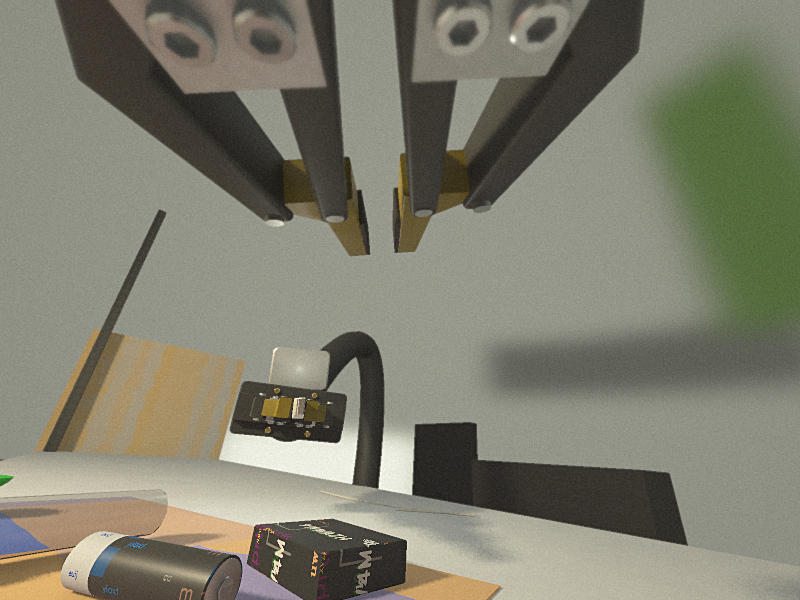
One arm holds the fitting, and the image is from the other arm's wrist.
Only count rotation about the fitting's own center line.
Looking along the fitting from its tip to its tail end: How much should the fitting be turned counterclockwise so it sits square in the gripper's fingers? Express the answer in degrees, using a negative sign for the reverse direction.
-5
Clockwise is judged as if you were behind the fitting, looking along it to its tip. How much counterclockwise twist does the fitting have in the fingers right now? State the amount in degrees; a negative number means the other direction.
-5
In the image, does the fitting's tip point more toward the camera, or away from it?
Toward
